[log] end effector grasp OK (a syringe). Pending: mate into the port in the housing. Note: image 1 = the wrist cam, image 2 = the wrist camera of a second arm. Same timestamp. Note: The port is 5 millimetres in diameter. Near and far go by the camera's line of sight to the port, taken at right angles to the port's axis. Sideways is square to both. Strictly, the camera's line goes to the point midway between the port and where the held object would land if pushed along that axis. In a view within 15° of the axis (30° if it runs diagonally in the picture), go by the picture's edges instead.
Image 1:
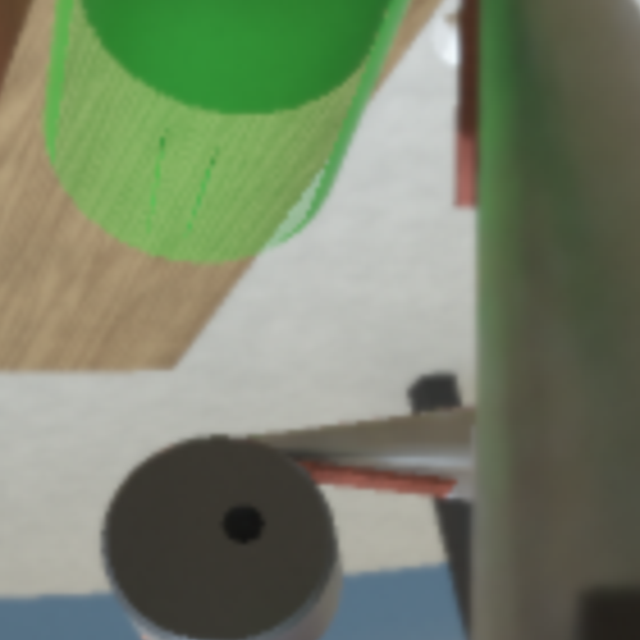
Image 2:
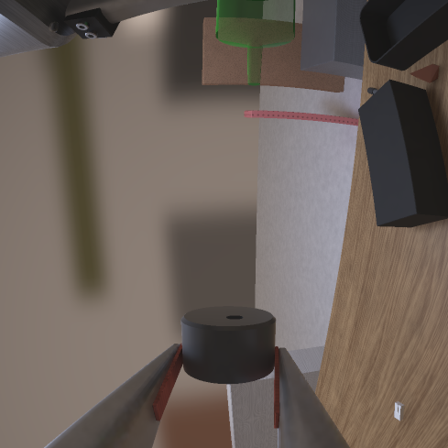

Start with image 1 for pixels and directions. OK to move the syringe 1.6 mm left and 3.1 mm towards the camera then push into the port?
No. Tilt the syringe's rear end 13 degrees left and 5 degrees away from the camera, pivoting on its tip. Then make that move, and push it straight in.
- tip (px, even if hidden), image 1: [169, 225]
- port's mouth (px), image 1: [243, 523]
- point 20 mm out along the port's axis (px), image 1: [224, 468]
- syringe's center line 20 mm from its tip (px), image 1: [199, 104]
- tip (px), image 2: [253, 84]
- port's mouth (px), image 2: [234, 317]
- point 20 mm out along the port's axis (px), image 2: [235, 247]
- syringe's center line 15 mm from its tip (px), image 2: [255, 40]
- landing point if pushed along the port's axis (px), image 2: [246, 318]
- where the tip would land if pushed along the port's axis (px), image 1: [248, 497]
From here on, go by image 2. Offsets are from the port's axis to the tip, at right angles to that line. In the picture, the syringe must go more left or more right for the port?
More left
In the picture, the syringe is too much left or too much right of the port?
Too much right
